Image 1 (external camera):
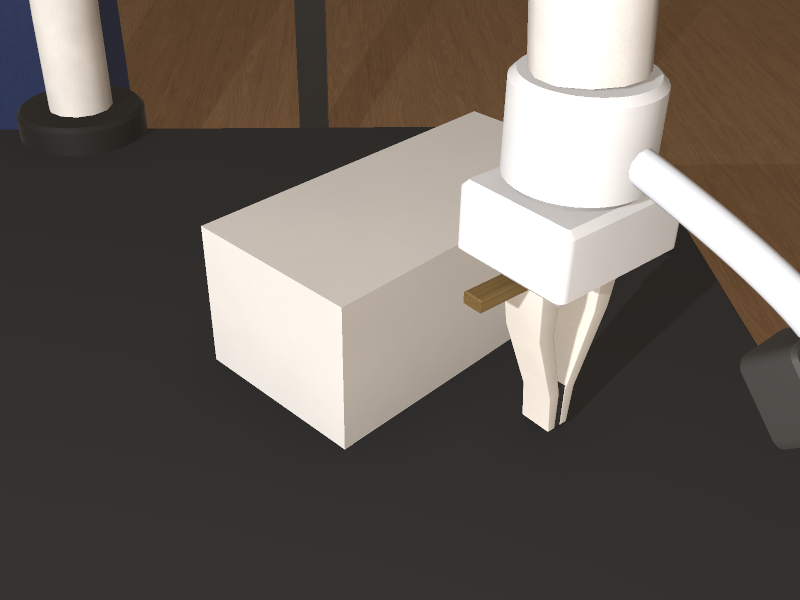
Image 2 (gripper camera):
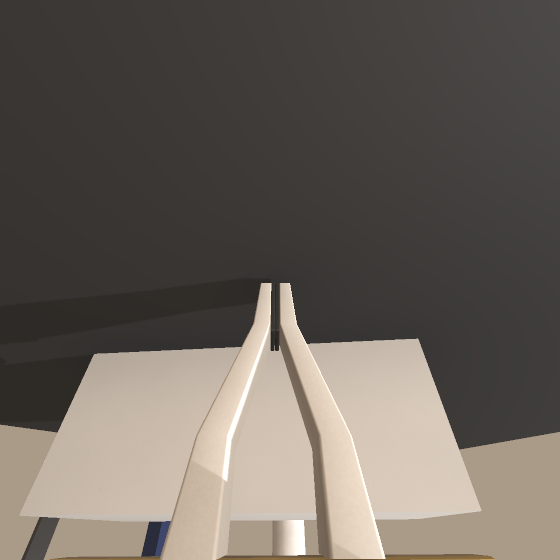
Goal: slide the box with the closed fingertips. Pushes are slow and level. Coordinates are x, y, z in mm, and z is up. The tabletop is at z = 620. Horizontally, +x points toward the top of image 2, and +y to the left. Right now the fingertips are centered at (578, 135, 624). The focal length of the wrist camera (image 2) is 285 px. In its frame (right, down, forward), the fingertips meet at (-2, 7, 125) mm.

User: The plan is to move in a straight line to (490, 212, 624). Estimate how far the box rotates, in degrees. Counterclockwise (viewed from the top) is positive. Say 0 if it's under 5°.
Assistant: 21
